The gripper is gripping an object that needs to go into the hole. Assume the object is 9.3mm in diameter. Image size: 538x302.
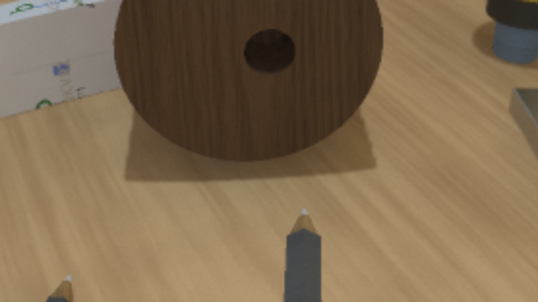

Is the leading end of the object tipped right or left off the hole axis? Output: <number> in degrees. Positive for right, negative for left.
6
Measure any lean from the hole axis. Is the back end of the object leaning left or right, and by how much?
Left, 6°
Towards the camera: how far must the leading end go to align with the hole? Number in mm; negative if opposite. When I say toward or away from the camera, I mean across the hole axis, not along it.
11.6
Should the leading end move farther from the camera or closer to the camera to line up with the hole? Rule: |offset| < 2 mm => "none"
closer
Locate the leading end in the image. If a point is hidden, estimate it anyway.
(304, 210)
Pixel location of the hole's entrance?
(269, 52)
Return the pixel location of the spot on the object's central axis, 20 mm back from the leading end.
(303, 263)
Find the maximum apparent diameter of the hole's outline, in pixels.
52
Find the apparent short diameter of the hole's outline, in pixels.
45
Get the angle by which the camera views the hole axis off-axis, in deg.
26
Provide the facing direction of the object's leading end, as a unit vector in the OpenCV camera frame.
[-0.01, -0.67, 0.74]
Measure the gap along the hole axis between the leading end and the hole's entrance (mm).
65.1
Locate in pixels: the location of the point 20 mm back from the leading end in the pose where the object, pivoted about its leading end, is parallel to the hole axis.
(313, 263)
